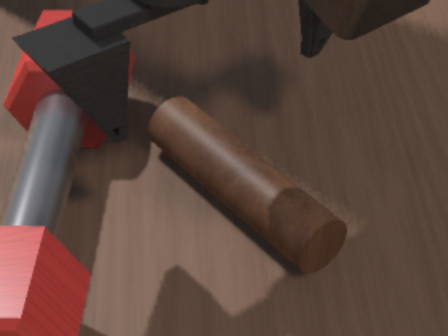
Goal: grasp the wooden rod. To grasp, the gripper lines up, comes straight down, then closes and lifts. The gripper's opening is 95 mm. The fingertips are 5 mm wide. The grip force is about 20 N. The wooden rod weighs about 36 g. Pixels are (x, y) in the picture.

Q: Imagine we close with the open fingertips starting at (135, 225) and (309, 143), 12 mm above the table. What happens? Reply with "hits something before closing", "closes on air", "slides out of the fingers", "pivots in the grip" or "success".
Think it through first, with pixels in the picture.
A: Way in: clear.
The fingers overlap it by 15 mm from their tips.
Width at the pads: 26 mm
Once gripped, the pads press on it head-on.
Weight: about 36 g
Center of mass: (241, 179), 4 mm horizontally from the middle of where it's gripped
The pads can hold that.
Answer: success
